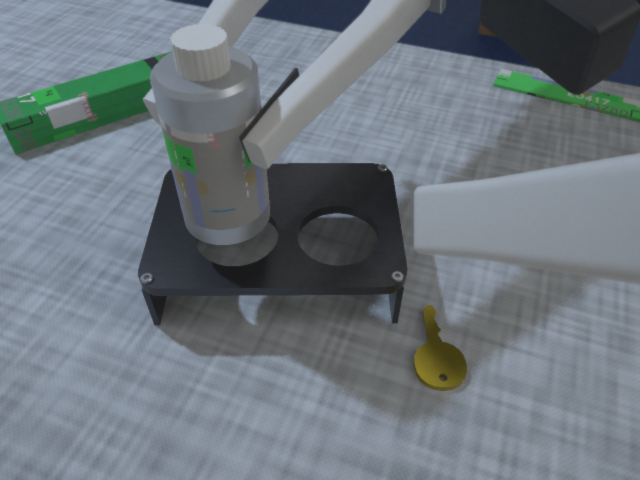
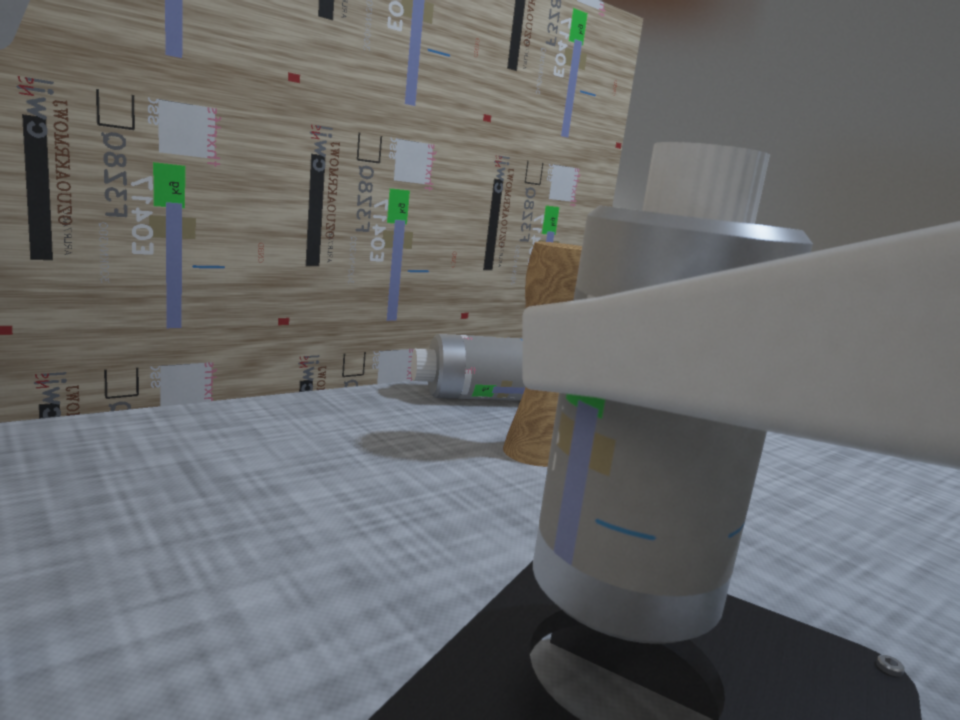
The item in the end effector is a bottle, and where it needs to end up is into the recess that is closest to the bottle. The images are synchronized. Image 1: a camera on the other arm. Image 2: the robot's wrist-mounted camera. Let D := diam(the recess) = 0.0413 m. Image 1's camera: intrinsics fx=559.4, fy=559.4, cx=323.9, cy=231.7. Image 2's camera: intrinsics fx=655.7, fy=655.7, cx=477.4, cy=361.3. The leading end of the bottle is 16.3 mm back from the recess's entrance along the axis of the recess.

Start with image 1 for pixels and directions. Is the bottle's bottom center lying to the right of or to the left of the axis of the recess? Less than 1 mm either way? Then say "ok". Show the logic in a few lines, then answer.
Bottom at [228, 216], recess at [237, 234]
Gap along the axis ≈ 16.3 mm
Pushed straight in, it lands at [231, 240]
Its miss has a component of 6.2 px to the left
Scale that way ≈ 2.04 px/mm
Offset = 6.2 / 2.04 = 3.0 mm
So: left
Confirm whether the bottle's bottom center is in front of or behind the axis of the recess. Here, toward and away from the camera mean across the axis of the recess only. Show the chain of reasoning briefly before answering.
Image 1: bottom at [228, 216], recess at [237, 234]
Image 2: bottom at [623, 586], recess at [624, 664]
Let g be the gap along the axis, d the offset away from image 1's camera, and s the offset to the right in image 1
s ≈ -3.0 mm
In image 1 it looks 9.0 mm out along the axis: 0.7 g + 0.72 d + 0.01 s = 9.0
In image 2 it looks -3.4 mm across the axis (right is positive): 1.0 d + 0.02 s = -3.4
Solving: g = 16.3 mm, d = -3.3 mm
So: in front
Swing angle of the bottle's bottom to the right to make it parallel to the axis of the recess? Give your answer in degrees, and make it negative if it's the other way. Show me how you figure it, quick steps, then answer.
Bottom at [228, 216]
50 mm back along its center line: [213, 129]
If it were straight, that would be at [213, 129]
The difference has a component of 0.0 px to the right
At about 2.48 px/mm, that's 0.0 / 2.48 = 0.0 mm
Its rear end leans asin(0.0 / 50) = 0° that way
So: 0
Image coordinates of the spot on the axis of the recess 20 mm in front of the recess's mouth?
[232, 205]
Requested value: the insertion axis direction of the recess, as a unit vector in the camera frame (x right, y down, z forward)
[-0.01, 0.69, 0.72]
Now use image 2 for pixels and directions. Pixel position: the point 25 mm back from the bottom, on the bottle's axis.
[644, 480]
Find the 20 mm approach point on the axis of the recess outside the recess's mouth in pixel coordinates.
[641, 583]
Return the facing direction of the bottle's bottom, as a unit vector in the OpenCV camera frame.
[-0.12, 0.96, 0.25]
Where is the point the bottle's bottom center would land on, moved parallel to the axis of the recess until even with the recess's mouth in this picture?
[611, 651]
